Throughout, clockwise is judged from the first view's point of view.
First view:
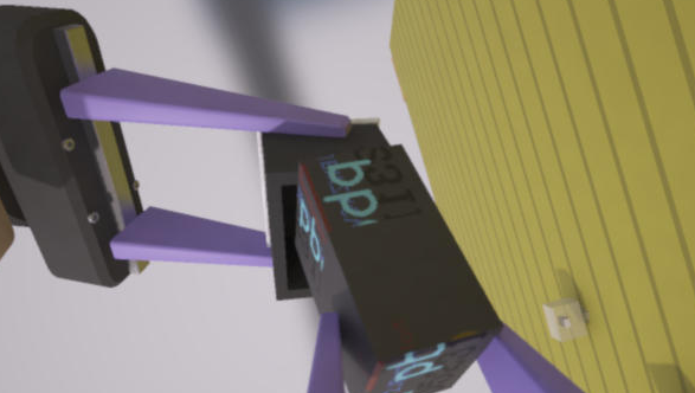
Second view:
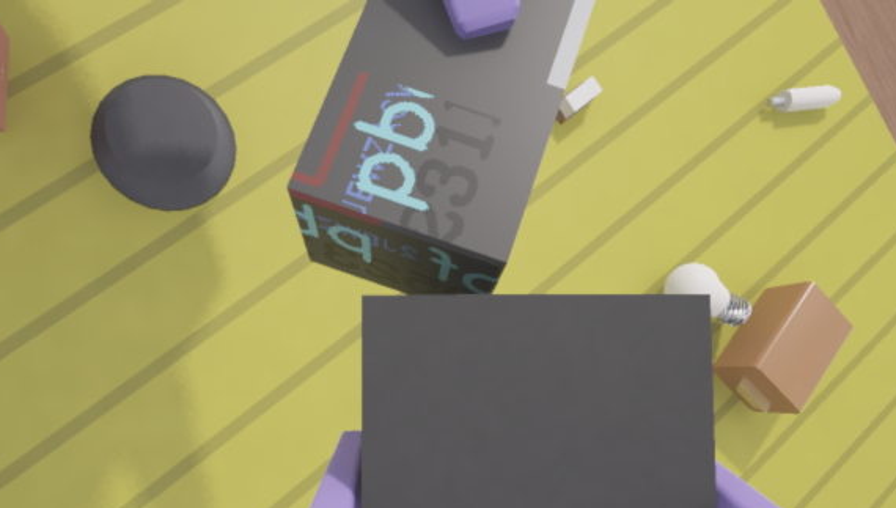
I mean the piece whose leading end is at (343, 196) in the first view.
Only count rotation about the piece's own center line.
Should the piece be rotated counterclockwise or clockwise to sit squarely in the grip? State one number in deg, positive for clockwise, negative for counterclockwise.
-6
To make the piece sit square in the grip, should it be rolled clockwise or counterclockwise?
counterclockwise
